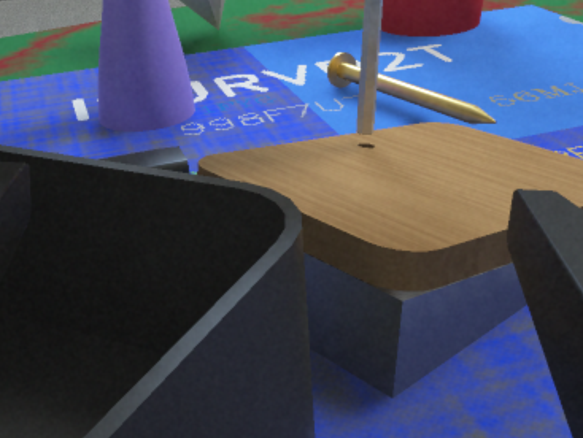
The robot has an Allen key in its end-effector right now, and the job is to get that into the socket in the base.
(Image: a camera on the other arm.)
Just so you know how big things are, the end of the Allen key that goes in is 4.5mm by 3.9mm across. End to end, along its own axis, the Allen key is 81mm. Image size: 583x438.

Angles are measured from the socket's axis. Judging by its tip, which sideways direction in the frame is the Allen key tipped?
Right
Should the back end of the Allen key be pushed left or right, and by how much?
Right, 2°
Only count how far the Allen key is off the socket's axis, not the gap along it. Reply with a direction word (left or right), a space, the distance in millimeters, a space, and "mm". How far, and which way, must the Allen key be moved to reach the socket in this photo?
right 1 mm
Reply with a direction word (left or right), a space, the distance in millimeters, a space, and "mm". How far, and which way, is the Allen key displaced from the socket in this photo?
left 1 mm
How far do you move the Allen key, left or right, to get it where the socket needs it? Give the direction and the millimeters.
1 mm right
